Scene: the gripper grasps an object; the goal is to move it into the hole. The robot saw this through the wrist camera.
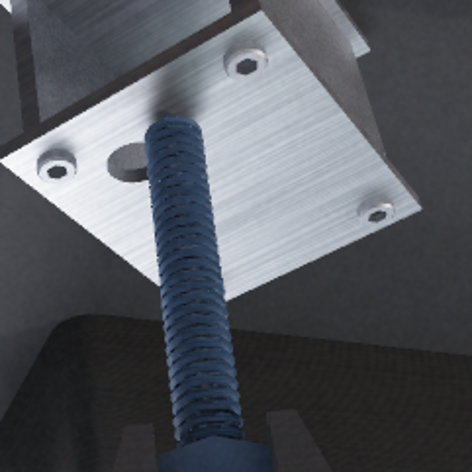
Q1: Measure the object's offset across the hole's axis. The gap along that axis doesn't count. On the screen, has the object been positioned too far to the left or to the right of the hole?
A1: It has been positioned too far to the right.

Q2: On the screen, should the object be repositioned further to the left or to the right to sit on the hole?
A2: It should be repositioned further to the left.

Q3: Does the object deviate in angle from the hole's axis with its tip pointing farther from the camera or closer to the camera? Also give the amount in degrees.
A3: 0 deg

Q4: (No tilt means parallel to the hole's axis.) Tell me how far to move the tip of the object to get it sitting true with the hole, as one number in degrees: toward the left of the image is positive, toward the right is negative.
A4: 3°

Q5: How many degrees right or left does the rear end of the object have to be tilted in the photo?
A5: 3° right.

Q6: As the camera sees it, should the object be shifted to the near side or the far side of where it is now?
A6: the far side

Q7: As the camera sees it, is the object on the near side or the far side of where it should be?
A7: the near side
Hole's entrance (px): x=136, y=162
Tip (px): x=173, y=134
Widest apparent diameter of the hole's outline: 61 px
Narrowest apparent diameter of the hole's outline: 40 px
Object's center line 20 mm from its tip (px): x=187, y=256
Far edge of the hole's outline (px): x=140, y=182
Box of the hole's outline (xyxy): [106, 141, 166, 182]
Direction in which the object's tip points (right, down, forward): [-0.08, -0.84, 0.53]
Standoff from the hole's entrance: 1.5 mm
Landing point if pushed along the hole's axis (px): x=171, y=126
